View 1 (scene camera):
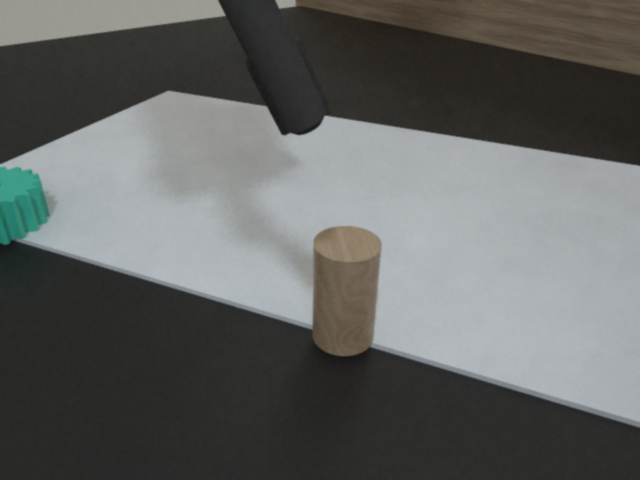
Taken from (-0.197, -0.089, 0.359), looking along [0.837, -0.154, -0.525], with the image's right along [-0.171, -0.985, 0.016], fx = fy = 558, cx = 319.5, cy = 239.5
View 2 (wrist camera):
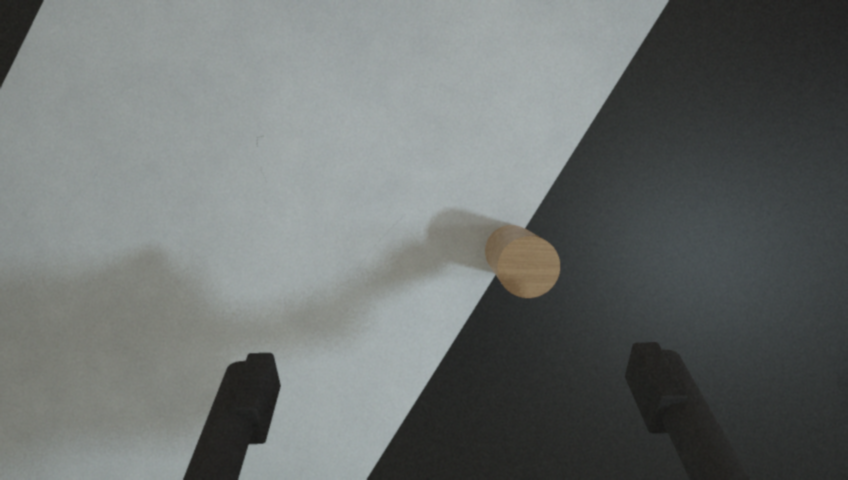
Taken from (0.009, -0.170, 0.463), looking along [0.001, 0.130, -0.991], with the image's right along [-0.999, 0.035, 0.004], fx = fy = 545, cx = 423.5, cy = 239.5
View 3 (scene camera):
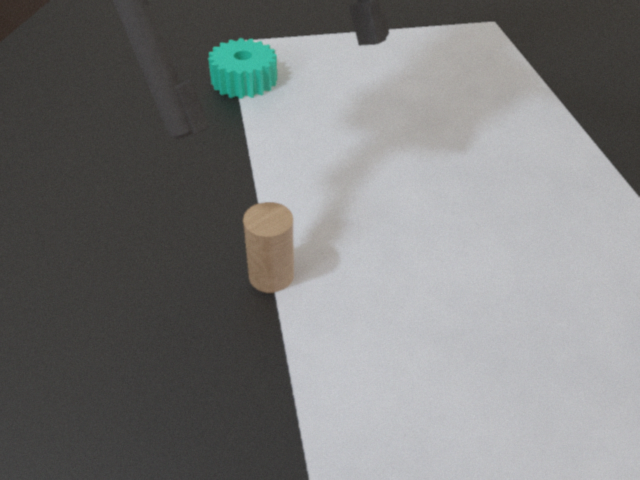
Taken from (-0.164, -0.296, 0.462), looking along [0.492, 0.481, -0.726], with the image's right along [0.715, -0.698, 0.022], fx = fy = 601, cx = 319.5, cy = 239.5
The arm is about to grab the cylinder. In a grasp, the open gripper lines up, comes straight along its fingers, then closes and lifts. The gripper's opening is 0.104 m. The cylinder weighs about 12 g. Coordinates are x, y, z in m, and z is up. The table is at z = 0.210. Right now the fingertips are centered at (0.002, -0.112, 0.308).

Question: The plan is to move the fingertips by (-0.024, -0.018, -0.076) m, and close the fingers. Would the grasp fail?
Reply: No.
